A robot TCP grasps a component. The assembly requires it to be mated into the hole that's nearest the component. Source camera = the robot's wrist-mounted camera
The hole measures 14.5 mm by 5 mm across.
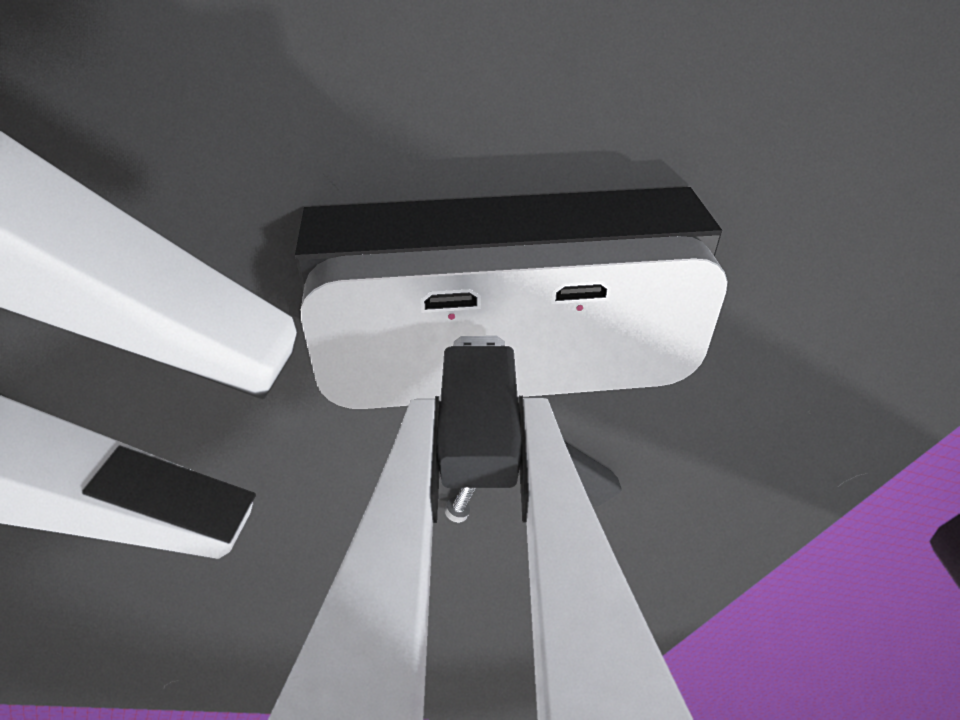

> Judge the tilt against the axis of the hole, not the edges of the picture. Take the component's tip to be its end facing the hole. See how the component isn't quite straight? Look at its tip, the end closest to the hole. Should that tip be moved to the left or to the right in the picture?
Left
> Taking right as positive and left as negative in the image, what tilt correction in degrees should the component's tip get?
-5°
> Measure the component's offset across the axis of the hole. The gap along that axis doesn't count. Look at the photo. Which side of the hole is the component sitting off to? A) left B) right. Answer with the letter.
B
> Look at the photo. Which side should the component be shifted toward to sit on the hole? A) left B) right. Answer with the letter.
A
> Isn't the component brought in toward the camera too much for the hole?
No
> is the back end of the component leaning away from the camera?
no
